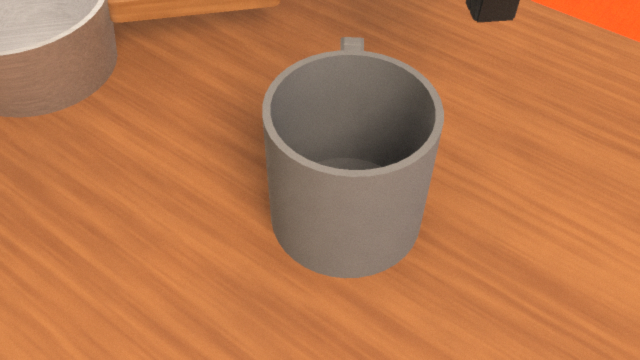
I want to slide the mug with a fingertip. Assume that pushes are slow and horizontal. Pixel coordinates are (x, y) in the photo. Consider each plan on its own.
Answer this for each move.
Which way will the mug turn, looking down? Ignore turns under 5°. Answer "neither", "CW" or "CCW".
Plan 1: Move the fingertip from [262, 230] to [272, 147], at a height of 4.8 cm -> CW
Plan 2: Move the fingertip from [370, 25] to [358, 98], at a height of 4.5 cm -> neither
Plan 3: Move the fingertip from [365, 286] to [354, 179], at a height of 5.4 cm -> neither
